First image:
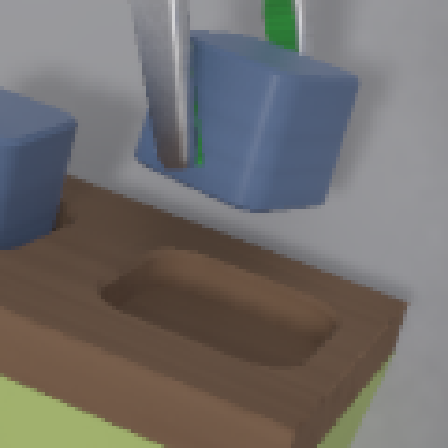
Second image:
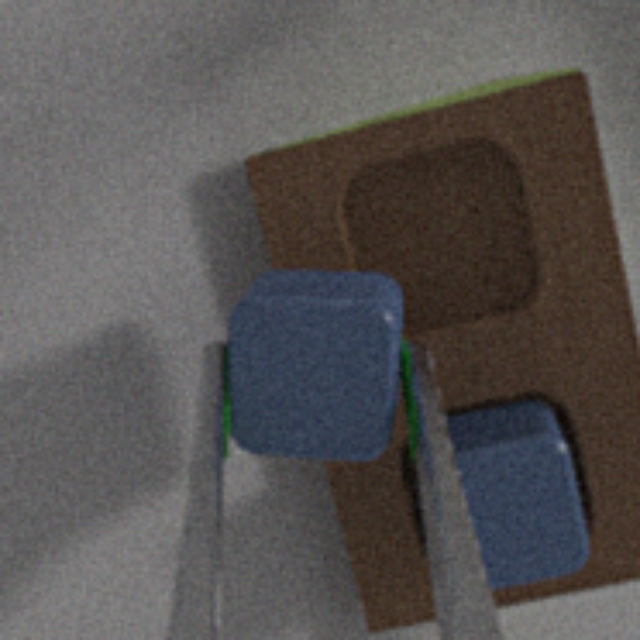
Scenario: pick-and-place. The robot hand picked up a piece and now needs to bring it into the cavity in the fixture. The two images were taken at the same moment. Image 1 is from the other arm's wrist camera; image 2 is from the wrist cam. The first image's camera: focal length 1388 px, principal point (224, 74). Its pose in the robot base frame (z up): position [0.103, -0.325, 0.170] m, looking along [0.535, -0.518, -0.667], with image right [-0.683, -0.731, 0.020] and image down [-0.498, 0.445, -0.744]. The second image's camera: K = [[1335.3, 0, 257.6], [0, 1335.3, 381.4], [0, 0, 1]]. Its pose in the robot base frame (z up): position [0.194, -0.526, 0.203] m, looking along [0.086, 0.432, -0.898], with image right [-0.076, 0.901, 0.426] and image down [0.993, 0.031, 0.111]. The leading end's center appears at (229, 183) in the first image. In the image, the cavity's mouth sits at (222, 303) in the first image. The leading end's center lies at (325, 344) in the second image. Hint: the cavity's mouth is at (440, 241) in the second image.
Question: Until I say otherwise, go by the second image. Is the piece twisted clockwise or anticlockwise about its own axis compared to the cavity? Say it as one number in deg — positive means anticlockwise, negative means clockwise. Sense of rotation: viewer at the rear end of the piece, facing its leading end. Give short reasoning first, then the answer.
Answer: Across its leading end, its midline runs from (255, 341) to (396, 347)
Matched to the cavity, that would run from (257, 359) to (394, 329)
So it's rolled about 15° clockwise
Answer: -15
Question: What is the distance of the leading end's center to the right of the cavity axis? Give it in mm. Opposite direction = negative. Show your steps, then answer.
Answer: Leading end at (325, 344), cavity at (440, 241)
Gap along the axis ≈ 9.8 mm
Pushed straight in, it lands at (327, 330)
Its miss has a component of 110.0 px to the left
Scale that way ≈ 6.21 px/mm
Offset = 110.0 / 6.21 = 17.7 mm
Answer: -17.7
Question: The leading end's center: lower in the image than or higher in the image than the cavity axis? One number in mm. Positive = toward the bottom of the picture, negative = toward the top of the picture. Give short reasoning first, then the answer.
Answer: Leading end at (325, 344), cavity at (440, 241)
Gap along the axis ≈ 9.8 mm
Pushed straight in, it lands at (327, 330)
Its miss has a component of 90.5 px toward the bottom of the picture
Scale that way ≈ 6.07 px/mm
Offset = 90.5 / 6.07 = 14.9 mm
Answer: 14.9
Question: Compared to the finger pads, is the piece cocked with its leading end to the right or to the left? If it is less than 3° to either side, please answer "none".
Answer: Right
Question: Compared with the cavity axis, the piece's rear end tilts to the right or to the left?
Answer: Left
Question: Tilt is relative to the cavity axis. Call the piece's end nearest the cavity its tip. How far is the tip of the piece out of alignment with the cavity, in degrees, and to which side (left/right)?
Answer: 4 degrees, right
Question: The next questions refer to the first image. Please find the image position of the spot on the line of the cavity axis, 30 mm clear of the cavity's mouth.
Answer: (278, 94)
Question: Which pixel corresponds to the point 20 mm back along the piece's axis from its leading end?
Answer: (266, 56)
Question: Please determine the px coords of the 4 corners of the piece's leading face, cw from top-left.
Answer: (128, 159), (214, 156), (327, 206), (247, 214)
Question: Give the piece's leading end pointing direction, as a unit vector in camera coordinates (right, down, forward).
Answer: [-0.27, 0.95, 0.15]
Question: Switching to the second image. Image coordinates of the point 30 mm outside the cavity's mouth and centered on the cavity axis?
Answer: (448, 277)
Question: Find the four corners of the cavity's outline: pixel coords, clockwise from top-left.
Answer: (332, 176), (509, 131), (547, 305), (374, 345)
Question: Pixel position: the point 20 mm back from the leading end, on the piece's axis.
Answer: (310, 380)
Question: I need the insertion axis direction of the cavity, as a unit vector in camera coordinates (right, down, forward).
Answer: [0.09, -0.27, 0.96]
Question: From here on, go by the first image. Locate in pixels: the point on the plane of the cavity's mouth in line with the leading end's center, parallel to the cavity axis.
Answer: (213, 243)
